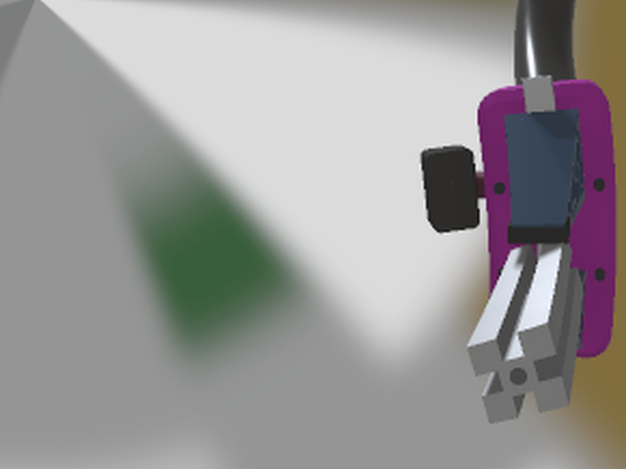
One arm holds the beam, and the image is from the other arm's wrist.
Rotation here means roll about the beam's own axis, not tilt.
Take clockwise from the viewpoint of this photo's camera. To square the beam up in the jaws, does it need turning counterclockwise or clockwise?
Clockwise
